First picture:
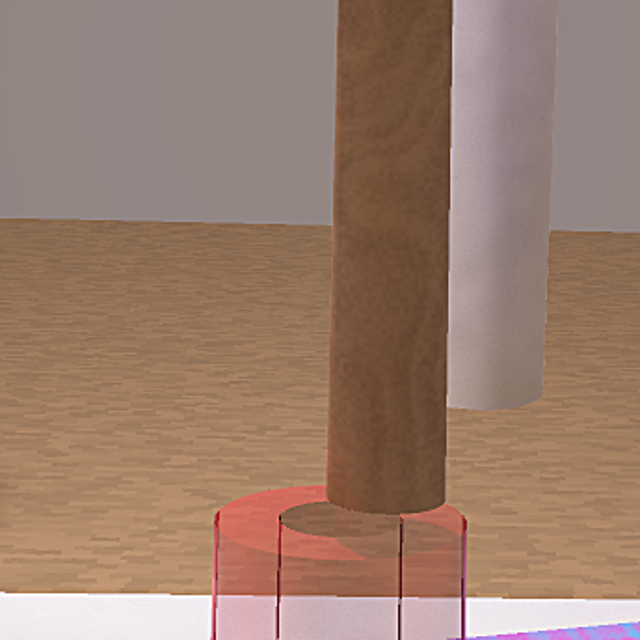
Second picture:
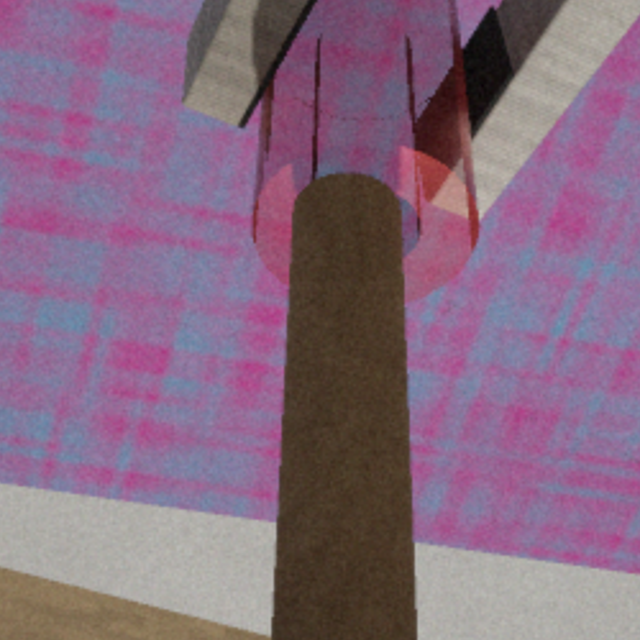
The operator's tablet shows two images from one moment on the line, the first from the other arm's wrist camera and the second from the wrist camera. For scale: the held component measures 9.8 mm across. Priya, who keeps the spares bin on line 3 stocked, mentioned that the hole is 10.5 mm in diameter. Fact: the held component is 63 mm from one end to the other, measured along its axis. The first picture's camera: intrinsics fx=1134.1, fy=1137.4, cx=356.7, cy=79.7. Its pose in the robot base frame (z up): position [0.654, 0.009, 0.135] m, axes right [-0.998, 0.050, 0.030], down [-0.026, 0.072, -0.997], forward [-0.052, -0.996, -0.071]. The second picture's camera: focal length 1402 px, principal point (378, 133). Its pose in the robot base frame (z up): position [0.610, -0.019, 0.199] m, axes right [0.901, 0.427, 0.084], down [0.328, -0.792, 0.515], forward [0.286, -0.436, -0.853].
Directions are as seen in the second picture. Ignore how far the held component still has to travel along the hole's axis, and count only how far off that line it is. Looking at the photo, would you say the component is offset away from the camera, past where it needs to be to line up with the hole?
No
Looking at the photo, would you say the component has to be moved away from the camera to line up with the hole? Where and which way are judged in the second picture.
Yes
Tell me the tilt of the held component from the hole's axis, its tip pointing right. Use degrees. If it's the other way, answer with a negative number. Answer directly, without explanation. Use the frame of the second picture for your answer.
0
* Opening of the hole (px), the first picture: (340, 518)
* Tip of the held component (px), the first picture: (385, 497)
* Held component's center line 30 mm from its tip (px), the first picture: (392, 131)
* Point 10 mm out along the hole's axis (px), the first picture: (343, 397)
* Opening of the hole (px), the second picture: (365, 229)
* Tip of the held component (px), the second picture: (346, 213)
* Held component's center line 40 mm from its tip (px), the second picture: (344, 611)
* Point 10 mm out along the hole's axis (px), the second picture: (366, 307)
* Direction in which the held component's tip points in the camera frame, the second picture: [-0.01, -0.63, 0.77]
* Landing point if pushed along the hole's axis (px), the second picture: (347, 193)
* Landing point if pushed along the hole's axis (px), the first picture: (384, 530)
